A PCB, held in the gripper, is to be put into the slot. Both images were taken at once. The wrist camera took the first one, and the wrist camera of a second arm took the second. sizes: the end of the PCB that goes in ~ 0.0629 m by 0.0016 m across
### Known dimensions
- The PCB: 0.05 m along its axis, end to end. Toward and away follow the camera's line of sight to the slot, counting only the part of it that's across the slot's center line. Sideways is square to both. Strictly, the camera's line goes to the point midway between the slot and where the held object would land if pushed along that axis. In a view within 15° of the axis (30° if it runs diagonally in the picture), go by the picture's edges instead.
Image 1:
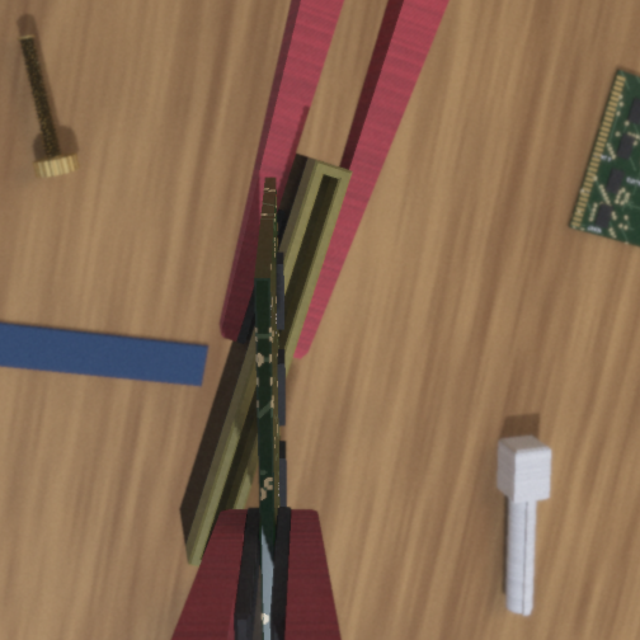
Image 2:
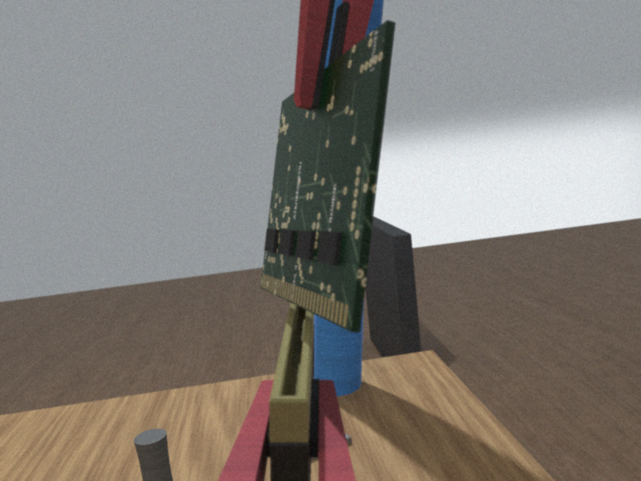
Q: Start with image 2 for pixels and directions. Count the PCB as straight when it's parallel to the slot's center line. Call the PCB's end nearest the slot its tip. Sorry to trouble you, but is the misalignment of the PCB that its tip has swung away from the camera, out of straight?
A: No

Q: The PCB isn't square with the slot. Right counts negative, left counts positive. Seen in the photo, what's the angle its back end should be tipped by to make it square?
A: 7.0°
